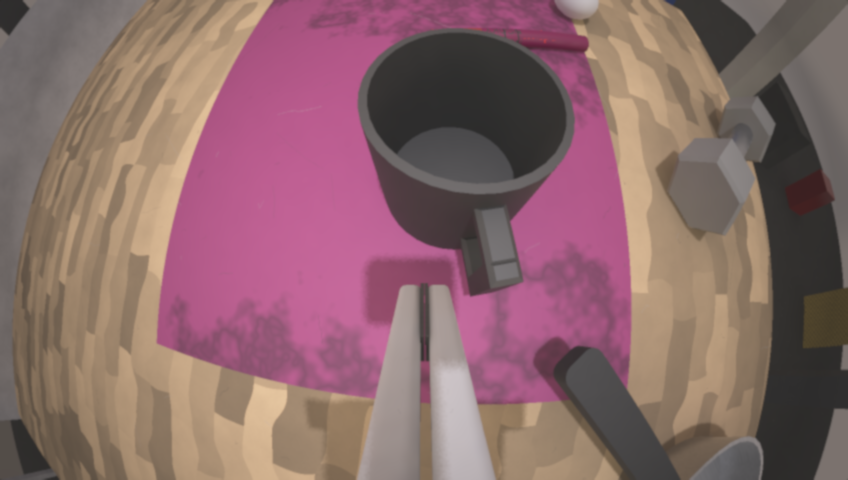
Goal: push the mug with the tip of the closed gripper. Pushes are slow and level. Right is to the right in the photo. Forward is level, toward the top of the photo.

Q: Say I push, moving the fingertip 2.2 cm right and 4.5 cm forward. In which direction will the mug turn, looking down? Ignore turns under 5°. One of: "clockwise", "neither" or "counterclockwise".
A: counterclockwise
